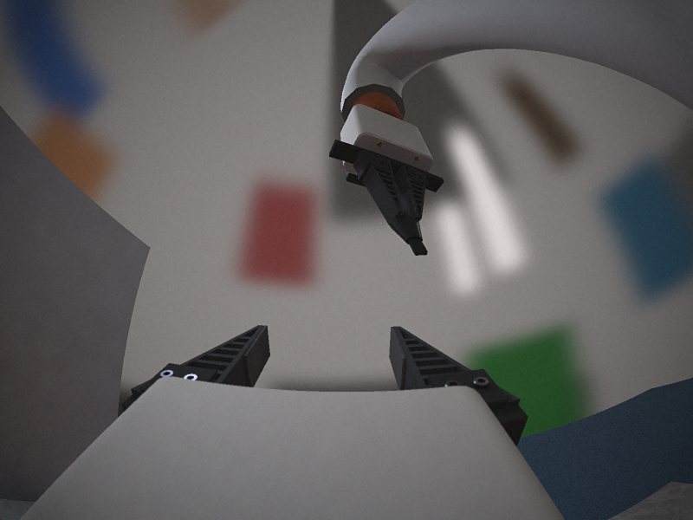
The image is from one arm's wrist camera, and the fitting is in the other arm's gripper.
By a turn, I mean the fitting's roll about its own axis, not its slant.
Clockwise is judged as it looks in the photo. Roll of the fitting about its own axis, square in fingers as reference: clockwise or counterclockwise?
counterclockwise
